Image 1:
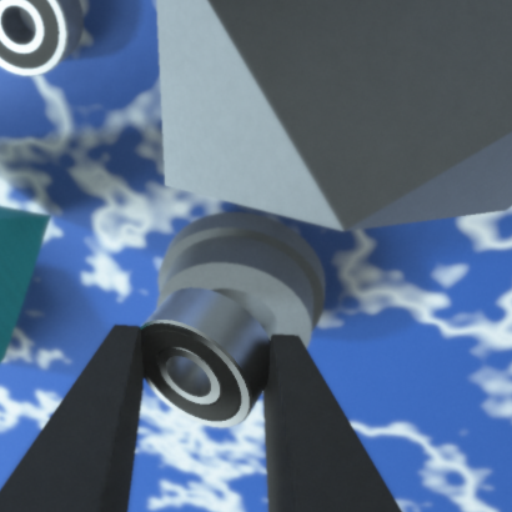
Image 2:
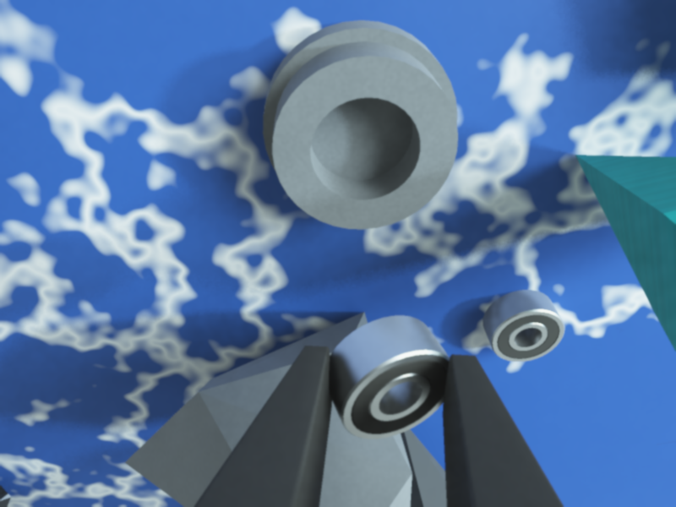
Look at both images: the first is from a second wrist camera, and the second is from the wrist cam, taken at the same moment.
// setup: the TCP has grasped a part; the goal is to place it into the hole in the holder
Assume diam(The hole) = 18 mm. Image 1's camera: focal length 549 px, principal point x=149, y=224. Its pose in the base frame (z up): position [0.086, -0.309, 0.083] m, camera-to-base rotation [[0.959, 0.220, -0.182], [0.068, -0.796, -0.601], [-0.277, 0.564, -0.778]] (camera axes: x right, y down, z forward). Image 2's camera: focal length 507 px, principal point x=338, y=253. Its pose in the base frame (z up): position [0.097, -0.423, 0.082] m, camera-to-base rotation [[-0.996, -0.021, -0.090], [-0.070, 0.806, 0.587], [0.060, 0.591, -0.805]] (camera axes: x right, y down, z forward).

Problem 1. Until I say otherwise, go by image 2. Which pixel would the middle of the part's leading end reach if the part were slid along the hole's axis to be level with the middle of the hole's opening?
x=362, y=259
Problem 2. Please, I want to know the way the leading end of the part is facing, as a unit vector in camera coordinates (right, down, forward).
[-0.35, -0.56, 0.75]
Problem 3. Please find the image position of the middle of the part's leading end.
x=379, y=360
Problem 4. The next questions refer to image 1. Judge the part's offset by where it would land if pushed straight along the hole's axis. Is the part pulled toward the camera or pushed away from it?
pulled
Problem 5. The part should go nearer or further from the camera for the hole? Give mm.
Further, 22 mm.
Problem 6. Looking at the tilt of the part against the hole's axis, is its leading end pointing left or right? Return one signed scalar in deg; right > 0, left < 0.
17
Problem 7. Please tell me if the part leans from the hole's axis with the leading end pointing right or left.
Right
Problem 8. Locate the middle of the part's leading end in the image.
x=214, y=340
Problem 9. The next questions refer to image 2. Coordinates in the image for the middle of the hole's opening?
x=365, y=152
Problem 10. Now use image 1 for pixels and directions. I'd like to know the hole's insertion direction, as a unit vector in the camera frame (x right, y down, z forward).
[0.28, -0.56, 0.78]
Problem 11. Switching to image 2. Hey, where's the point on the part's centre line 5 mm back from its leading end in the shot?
x=393, y=386
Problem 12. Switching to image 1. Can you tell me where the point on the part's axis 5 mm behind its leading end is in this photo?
x=196, y=365
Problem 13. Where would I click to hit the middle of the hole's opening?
x=231, y=323
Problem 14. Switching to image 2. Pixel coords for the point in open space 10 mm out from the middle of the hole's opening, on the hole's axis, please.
x=372, y=181
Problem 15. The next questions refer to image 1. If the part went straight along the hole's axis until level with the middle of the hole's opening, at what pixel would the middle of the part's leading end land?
x=241, y=234
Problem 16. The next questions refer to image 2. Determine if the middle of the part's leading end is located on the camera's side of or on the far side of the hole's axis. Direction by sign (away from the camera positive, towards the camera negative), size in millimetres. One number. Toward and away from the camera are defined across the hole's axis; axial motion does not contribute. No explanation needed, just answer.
21
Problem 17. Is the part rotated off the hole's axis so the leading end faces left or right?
Left
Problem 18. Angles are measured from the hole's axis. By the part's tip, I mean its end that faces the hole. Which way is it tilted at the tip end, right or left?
left
